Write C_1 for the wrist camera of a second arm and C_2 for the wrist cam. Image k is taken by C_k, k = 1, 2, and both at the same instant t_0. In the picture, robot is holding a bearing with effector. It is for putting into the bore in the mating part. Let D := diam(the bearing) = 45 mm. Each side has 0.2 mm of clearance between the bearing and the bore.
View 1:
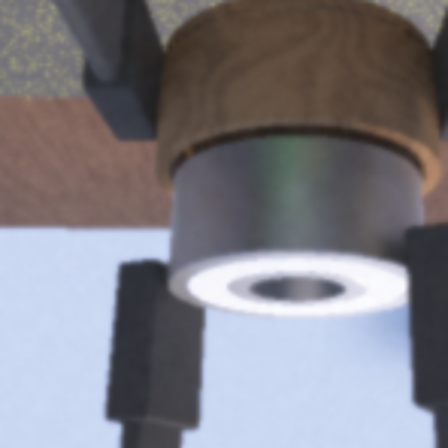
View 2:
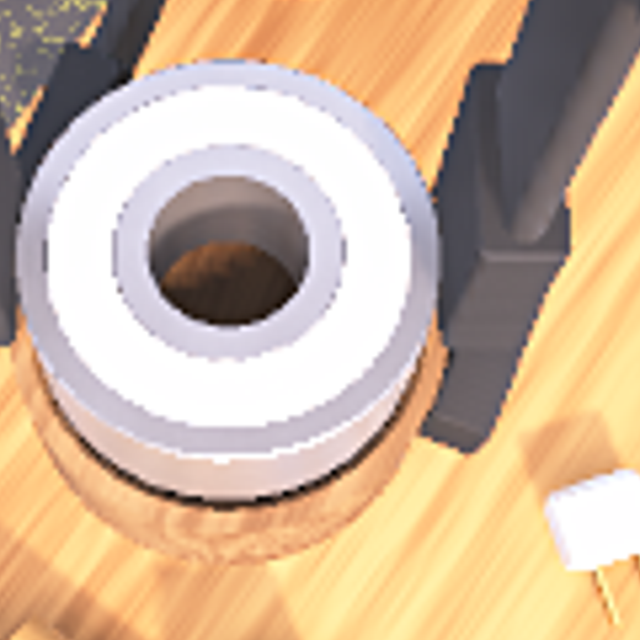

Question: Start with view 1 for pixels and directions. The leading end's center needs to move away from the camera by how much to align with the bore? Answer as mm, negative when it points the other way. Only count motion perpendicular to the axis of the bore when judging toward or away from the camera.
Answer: -0.1

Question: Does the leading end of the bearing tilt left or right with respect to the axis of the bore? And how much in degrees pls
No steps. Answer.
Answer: 0°

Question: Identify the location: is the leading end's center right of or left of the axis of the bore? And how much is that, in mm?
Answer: 0.0 mm
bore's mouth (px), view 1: (297, 178)
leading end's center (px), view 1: (297, 186)
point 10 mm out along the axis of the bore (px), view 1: (297, 230)
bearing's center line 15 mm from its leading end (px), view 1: (297, 265)
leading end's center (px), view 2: (228, 309)
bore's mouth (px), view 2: (228, 313)
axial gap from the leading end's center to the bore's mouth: 1.6 mm
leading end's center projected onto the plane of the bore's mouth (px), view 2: (228, 314)
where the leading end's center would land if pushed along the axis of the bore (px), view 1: (297, 178)
